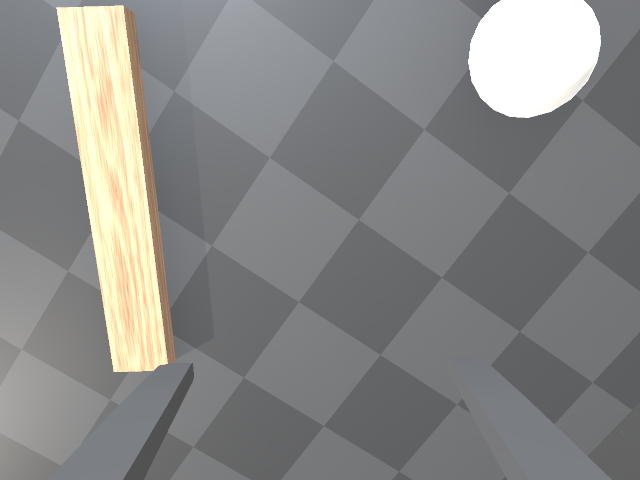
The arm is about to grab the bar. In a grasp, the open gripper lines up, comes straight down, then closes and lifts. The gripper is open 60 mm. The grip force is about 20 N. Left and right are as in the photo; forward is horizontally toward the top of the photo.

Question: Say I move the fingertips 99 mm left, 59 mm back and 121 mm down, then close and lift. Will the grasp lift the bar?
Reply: No.

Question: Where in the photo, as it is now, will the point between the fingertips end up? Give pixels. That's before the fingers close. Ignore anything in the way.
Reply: [135, 350]

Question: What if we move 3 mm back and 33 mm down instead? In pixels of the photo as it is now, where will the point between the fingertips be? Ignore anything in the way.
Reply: [321, 320]

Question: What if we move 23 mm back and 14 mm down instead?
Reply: [319, 415]

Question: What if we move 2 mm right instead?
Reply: [328, 366]

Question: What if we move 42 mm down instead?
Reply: [319, 301]

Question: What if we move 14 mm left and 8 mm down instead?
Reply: [264, 351]

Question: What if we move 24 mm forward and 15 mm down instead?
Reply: [320, 253]
